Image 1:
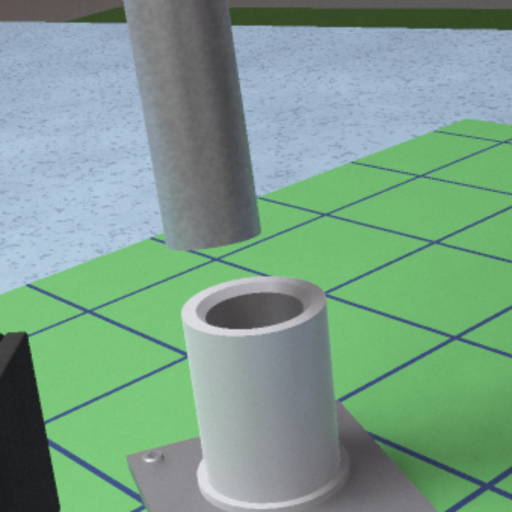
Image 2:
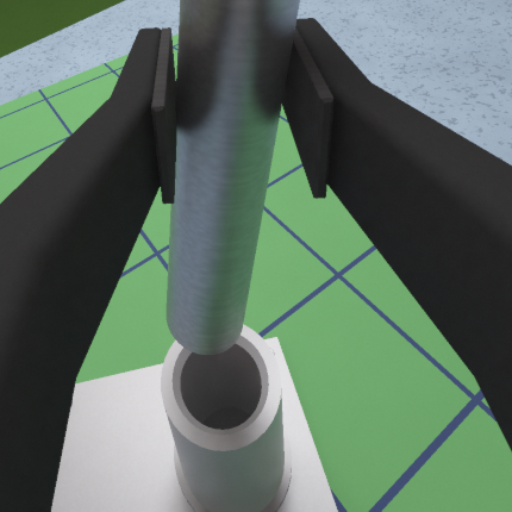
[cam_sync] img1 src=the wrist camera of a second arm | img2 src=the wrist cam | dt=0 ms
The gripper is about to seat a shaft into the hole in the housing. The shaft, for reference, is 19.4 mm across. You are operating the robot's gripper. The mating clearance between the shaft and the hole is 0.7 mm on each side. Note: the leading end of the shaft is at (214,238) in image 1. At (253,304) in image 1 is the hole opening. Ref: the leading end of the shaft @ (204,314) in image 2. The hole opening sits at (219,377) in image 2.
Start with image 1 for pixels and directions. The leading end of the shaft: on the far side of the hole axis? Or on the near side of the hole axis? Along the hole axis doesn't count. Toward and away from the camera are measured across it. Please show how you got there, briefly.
Image 1: tip at (214,238), hole at (253,304)
Image 2: tip at (204,314), hole at (219,377)
Let g be the gap along the axis, d the offset away from image 1's camera, and s the offset to the right in image 1
s ≈ -6.4 mm
In image 1 it looks 14.0 mm out along the axis: 0.92 g + 0.39 d + 0.01 s = 14.0
In image 2 it looks -1.3 mm across the axis (right is positive): 0.98 d - 0.19 s = -1.3
Solving: g = 16.4 mm, d = -2.6 mm
Answer: near side
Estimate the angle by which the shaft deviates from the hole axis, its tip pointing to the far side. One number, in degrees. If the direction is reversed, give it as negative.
-10
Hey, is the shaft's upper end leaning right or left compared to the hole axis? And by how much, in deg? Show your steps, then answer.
Tip at (214,238)
30 mm back along its center line: (189,86)
If it were straight, that would be at (193,89)
The difference has a component of 4.5 px left
At about 5.24 px/mm, that's 4.5 / 5.24 = 0.9 mm
Its upper end leans asin(0.9 / 30) = 2° that way, so its tip points right
Answer: 2° left
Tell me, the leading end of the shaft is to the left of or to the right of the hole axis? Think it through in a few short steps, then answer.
Tip at (214,238), hole at (253,304)
Gap along the axis ≈ 16.3 mm
Pushed straight in, it lands at (223,312)
Its miss has a component of 30.6 px left
Scale that way ≈ 4.78 px/mm
Offset = 30.6 / 4.78 = 6.4 mm
Answer: left
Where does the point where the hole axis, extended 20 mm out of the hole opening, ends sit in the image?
(242,213)
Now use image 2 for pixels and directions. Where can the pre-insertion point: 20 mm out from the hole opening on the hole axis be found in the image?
(212,332)
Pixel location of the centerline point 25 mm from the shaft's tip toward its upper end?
(211,246)
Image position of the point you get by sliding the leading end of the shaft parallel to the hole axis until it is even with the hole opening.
(210,351)
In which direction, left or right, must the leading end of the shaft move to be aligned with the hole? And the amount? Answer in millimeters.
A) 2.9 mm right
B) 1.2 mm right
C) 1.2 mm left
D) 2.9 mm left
B
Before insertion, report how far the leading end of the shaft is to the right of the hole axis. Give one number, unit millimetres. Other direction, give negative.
-1.2
